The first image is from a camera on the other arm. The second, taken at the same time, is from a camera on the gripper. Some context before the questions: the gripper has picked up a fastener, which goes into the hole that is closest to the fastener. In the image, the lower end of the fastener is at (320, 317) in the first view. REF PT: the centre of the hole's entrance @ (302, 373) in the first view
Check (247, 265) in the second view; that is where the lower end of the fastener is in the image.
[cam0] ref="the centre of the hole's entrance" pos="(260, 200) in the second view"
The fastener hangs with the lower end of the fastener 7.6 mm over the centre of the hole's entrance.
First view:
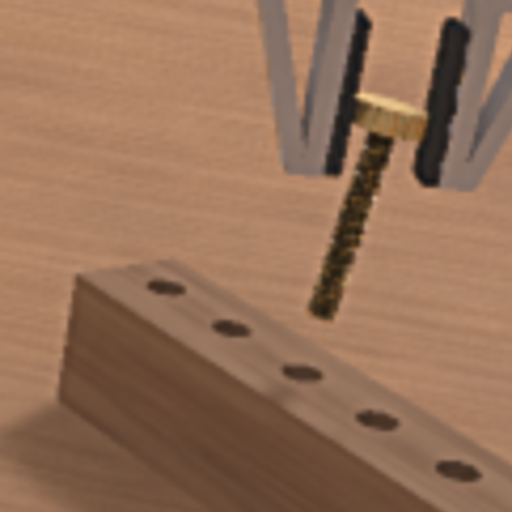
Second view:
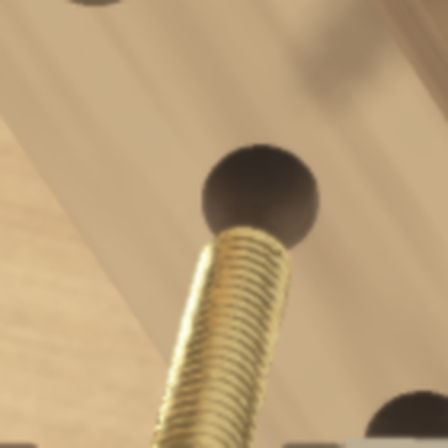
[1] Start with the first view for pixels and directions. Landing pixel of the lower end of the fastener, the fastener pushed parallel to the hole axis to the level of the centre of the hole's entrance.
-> (308, 373)
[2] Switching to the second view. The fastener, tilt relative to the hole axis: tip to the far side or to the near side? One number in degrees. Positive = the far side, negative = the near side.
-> -7
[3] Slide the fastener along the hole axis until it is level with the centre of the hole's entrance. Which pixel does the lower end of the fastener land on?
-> (243, 200)
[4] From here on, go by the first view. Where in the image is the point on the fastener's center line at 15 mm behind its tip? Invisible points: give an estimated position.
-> (359, 199)
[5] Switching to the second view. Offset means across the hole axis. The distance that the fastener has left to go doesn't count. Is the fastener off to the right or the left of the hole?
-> It's off to the left.
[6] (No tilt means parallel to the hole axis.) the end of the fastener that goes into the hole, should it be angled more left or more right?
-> left
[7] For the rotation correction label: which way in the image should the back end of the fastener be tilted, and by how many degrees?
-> Right, 9°
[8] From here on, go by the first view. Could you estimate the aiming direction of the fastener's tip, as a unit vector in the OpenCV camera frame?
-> [-0.24, 0.90, 0.35]
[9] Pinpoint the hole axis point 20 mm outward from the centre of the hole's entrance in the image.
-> (333, 221)
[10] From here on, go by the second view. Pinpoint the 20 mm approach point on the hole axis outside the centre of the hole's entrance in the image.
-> (274, 385)
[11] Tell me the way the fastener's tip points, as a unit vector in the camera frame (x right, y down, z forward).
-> [0.15, -0.32, 0.94]
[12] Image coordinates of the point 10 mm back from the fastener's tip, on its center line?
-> (215, 390)
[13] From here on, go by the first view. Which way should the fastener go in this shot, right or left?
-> It should go left.
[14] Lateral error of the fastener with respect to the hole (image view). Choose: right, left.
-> Right
